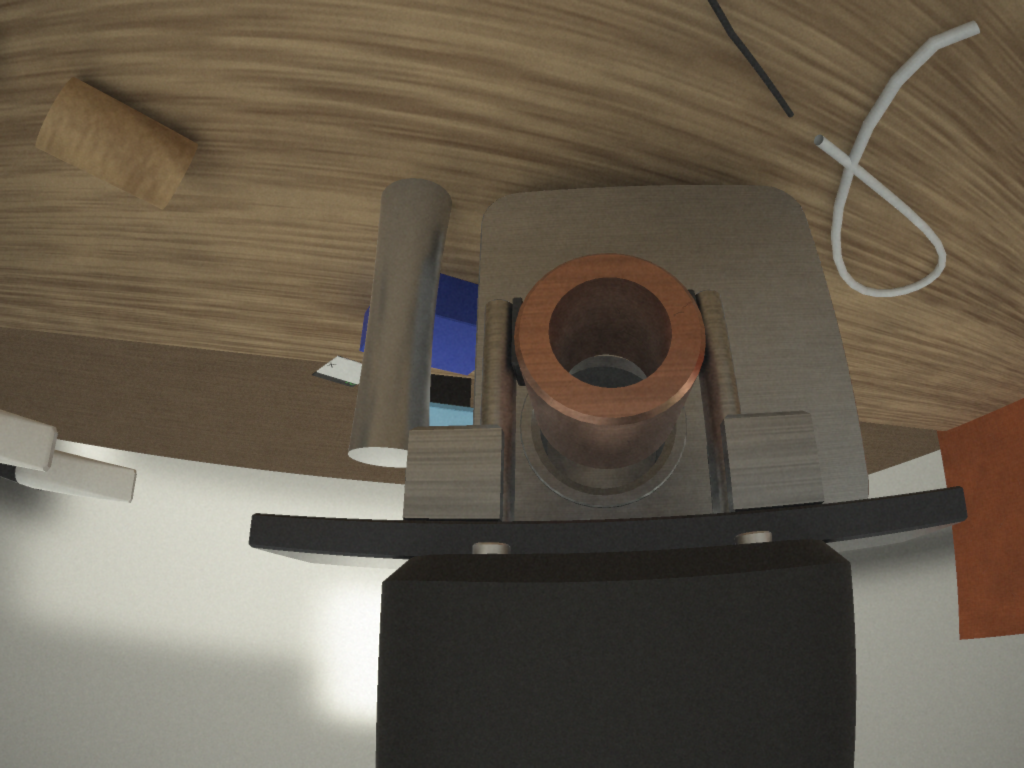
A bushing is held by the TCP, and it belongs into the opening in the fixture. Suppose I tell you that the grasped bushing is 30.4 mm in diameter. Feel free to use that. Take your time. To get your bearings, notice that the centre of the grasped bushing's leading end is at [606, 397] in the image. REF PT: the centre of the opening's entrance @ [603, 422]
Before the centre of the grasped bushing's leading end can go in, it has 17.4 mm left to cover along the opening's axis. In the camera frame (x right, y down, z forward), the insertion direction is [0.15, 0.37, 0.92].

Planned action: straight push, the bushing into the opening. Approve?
Yes. It's lined up and straight, so guide it straight in.
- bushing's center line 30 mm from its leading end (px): [610, 331]
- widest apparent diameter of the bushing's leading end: 145 px
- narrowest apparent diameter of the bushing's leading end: 137 px
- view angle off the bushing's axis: 20 degrees
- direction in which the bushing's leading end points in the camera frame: [0.15, 0.36, 0.92]
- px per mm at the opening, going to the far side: 4.0
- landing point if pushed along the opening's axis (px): [604, 422]
